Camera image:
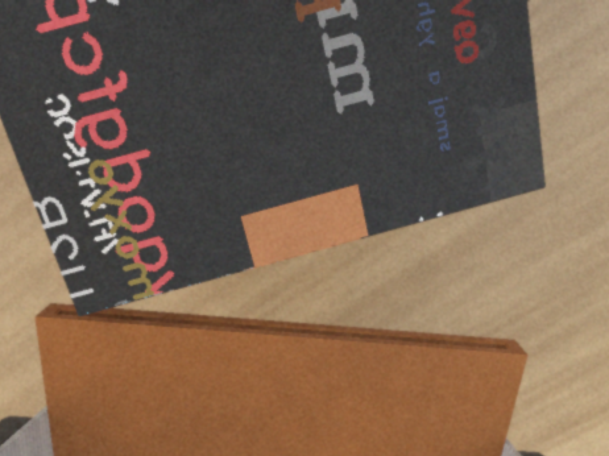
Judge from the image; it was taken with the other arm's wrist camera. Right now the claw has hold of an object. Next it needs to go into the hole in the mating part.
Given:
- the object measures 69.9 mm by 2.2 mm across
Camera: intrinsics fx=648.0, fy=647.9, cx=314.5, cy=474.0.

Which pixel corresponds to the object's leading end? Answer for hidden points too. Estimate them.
(312, 251)
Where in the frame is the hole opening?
(287, 328)
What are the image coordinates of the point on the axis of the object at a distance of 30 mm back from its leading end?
(254, 11)
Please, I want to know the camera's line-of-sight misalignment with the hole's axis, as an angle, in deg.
72 degrees
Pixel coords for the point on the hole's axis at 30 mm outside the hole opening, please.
(301, 109)
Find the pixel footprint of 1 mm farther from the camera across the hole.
2.0
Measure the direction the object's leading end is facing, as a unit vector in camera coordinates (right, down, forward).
[0.24, 0.89, 0.39]
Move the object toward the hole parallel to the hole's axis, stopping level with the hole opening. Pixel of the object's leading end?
(305, 332)
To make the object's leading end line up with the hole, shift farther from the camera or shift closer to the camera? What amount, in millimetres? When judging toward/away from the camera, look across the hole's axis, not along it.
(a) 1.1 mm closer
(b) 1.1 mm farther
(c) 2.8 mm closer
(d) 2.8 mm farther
b
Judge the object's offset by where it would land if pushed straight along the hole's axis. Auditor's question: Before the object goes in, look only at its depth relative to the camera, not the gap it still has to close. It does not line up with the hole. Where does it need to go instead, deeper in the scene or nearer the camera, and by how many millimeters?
Deeper in the scene, 1.1 mm
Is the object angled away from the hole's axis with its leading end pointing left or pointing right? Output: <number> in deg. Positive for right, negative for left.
19
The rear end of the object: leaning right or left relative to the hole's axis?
Left
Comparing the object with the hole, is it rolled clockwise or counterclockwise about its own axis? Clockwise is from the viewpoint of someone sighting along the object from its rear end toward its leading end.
Counterclockwise
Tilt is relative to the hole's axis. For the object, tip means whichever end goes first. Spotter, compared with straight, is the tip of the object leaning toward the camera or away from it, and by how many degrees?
Toward the camera, 7°
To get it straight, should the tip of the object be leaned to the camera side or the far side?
Lean it 7° to the far side.
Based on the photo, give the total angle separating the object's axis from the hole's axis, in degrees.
20 degrees
